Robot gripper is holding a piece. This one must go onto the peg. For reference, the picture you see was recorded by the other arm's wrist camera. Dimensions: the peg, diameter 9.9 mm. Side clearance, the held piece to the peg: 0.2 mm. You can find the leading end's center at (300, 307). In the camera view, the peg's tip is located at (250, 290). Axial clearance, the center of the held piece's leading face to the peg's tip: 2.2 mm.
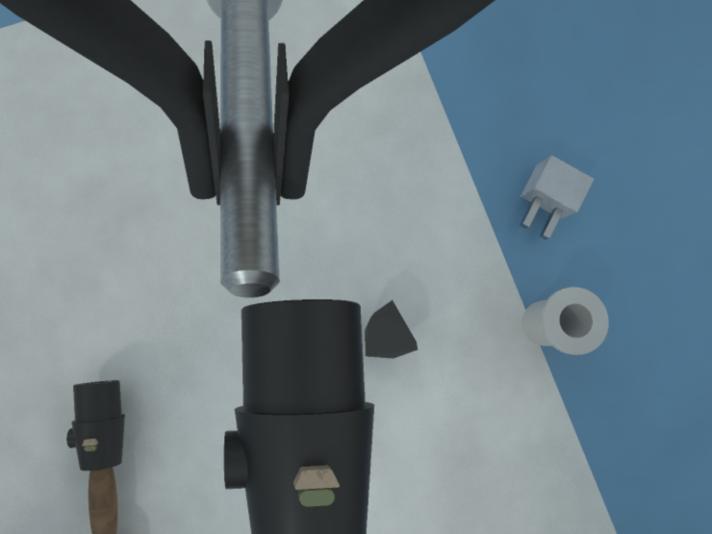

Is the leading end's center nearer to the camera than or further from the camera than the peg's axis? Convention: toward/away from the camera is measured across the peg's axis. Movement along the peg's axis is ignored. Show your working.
Leading end at (300, 307), peg at (250, 290)
Gap along the axis ≈ 2.2 mm
Pushed straight on, it lands at (300, 294)
Its miss has a component of 5.8 px further from the camera
Scale that way ≈ 2.09 px/mm
Offset = 5.8 / 2.09 = 2.8 mm
So: Further
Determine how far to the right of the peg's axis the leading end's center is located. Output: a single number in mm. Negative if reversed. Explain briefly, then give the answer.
Leading end at (300, 307), peg at (250, 290)
Gap along the axis ≈ 2.2 mm
Pushed straight on, it lands at (300, 294)
Its miss has a component of 49.4 px to the right
Scale that way ≈ 5.93 px/mm
Offset = 49.4 / 5.93 = 8.3 mm
So: 8.3
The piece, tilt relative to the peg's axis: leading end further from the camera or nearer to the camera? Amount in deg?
Nearer, 12°
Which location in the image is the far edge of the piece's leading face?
(298, 313)
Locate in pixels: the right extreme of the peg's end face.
(270, 290)
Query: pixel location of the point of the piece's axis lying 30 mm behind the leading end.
(307, 489)
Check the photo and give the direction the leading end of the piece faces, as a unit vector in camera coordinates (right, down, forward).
[-0.03, -0.99, 0.10]
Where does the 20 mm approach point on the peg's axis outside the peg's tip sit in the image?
(252, 414)
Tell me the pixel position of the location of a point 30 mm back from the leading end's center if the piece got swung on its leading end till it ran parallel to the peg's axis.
(311, 496)
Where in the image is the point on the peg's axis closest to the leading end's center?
(250, 303)
